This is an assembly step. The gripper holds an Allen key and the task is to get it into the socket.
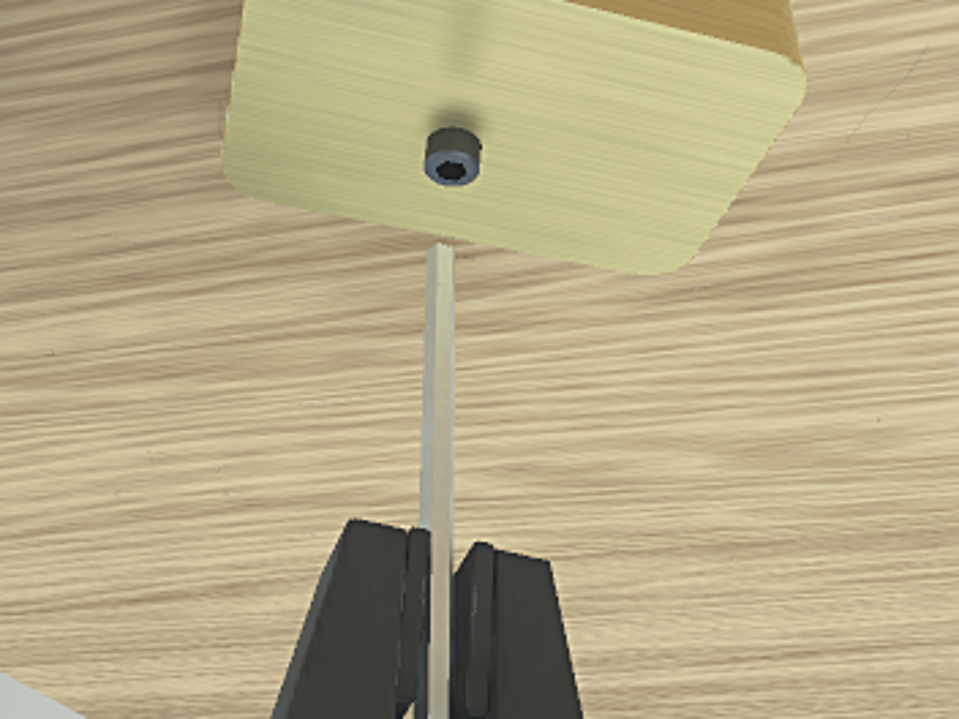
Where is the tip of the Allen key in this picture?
(440,251)
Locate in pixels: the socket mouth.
(451,171)
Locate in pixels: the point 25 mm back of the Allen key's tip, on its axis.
(437,431)
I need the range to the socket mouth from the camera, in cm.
14.9 cm
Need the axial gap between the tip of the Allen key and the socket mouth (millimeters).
12.4
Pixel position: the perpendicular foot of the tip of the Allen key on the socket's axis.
(443,247)
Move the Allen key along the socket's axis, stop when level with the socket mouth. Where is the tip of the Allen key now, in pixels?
(448,176)
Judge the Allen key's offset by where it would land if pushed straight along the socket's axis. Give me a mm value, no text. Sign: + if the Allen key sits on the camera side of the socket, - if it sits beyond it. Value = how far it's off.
-1.1
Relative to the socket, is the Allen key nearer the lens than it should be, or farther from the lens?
Farther
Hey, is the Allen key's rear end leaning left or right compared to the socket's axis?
right
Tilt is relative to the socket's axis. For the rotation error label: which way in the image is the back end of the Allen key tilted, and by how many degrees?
Right, 4°
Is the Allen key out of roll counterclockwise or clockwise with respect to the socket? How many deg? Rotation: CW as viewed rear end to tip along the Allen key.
Hard to tell from this view: somewhere between 14 deg clockwise and 22 deg counterclockwise. I'd look again from closer, or from another side.
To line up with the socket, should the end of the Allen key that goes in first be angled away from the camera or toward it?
toward
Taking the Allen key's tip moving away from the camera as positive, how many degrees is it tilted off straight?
4°
